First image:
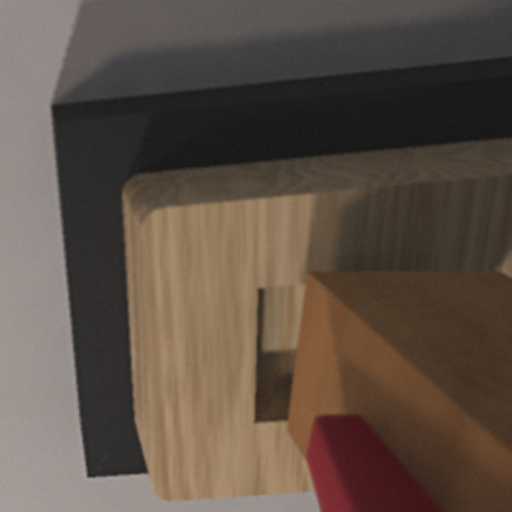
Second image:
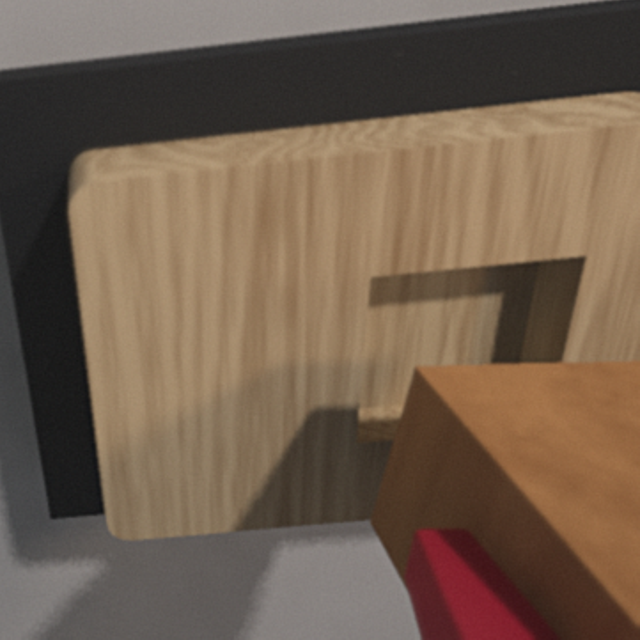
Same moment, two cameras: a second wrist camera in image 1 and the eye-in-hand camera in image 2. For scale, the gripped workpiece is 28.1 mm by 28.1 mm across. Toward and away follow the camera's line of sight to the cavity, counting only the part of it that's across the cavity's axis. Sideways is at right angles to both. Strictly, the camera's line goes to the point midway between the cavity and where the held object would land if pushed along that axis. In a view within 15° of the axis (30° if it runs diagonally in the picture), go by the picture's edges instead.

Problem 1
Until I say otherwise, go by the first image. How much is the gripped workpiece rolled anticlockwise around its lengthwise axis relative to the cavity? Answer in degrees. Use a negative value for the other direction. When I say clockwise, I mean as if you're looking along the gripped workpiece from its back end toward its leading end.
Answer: -5
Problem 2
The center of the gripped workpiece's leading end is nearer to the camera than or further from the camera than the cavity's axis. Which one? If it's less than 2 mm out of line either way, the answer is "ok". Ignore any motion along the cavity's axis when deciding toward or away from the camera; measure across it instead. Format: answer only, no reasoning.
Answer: Nearer
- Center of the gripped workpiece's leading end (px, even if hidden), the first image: (386, 352)
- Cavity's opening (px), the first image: (338, 352)
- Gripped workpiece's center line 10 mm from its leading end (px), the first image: (436, 398)
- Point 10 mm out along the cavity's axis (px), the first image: (376, 395)
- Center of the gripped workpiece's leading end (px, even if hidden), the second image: (491, 444)
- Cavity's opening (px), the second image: (463, 355)
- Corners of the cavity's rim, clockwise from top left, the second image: (370, 277), (586, 255), (547, 426), (356, 443)
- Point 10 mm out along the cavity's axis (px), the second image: (513, 401)
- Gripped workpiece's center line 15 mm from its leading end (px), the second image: (584, 549)
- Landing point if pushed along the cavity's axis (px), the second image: (449, 398)
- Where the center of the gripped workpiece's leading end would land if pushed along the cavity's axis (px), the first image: (348, 315)
